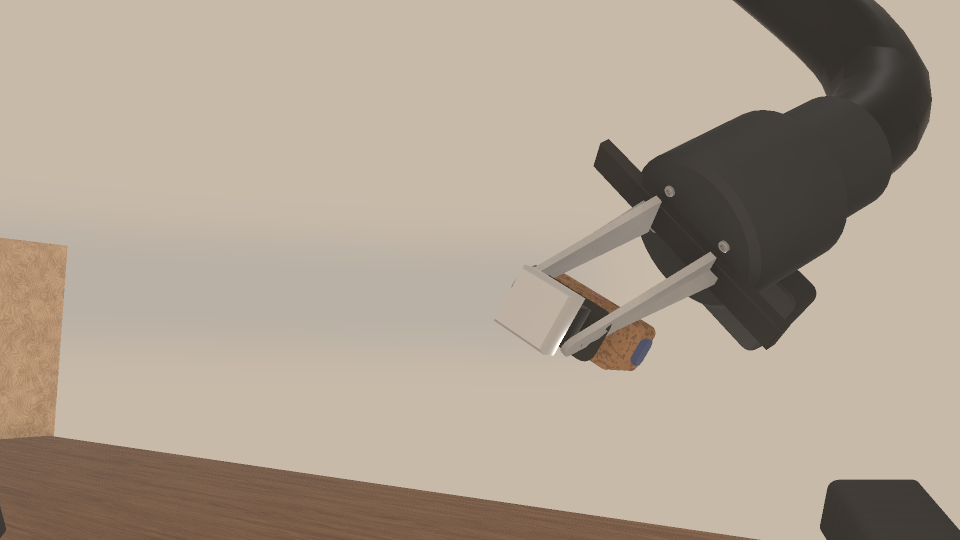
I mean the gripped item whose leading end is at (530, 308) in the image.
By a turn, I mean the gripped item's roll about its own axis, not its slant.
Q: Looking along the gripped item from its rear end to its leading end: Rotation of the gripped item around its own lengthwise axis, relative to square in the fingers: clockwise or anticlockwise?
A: clockwise

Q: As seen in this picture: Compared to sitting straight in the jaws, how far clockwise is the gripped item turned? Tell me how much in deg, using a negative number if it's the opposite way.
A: -18

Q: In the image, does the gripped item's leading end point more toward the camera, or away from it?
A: toward
